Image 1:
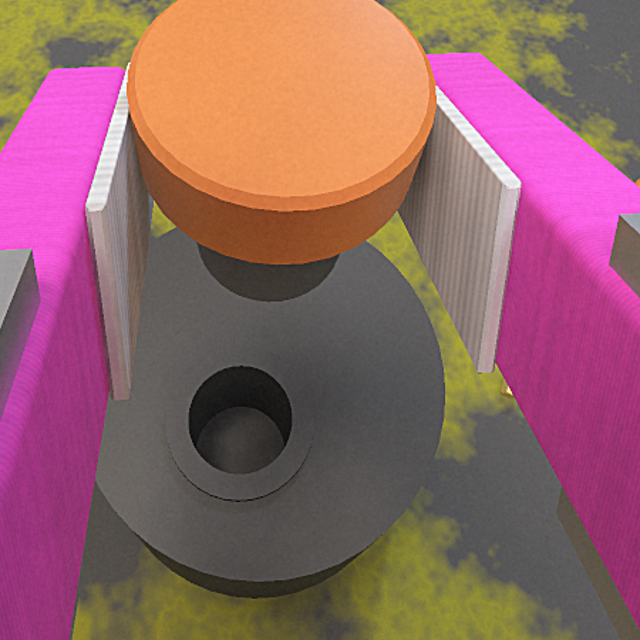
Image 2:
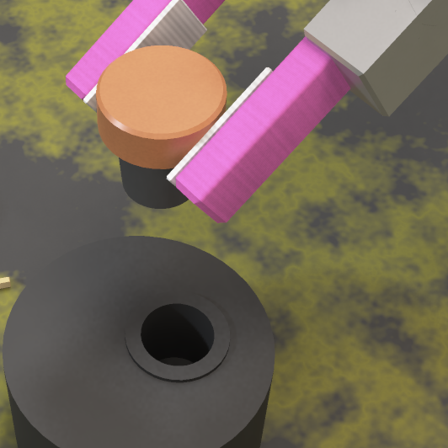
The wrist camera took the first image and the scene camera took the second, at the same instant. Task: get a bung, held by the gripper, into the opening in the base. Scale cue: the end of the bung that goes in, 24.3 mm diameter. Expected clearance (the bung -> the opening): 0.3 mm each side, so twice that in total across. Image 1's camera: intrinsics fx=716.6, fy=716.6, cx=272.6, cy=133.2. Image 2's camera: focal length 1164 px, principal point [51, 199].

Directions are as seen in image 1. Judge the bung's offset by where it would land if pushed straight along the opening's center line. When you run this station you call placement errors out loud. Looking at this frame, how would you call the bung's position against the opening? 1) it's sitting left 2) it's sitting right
2
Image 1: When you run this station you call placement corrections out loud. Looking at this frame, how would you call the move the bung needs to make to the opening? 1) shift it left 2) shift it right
1
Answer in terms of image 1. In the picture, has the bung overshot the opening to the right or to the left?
It has overshot to the right.
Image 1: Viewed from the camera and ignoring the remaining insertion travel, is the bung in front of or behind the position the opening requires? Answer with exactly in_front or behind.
behind
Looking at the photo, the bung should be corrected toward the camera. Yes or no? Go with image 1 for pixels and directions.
Yes
